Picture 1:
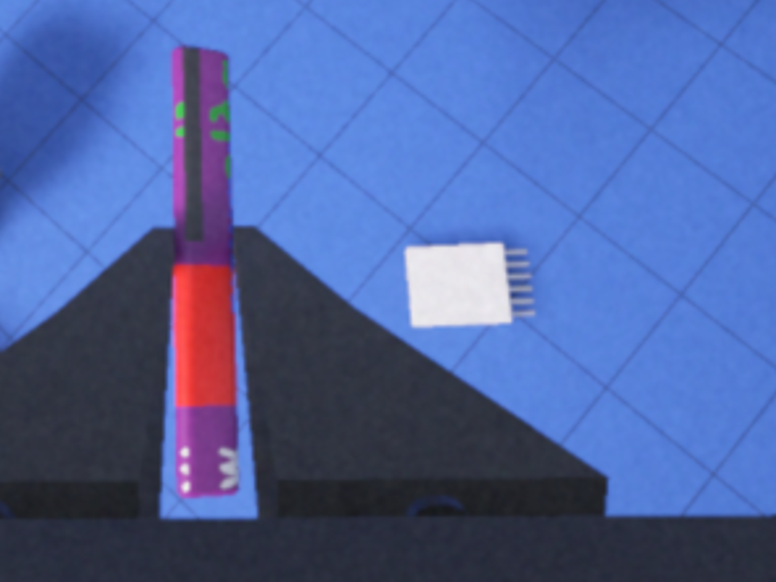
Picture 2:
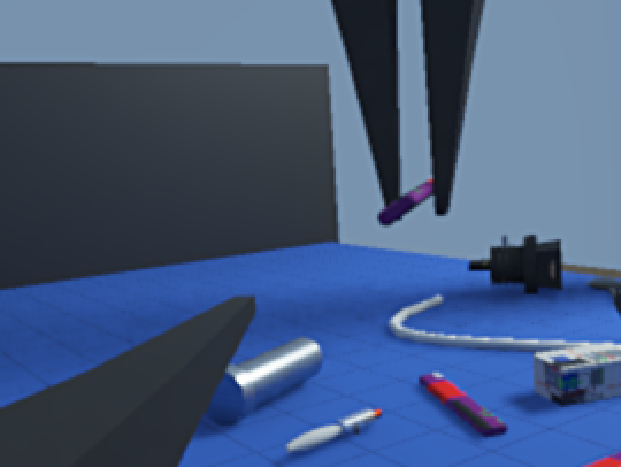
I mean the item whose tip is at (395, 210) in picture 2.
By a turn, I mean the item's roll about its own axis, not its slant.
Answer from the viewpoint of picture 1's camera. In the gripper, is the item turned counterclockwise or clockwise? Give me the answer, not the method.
clockwise
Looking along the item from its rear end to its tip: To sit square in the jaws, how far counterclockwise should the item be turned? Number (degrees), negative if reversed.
29
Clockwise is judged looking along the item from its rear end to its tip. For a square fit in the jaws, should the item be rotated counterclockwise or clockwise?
counterclockwise
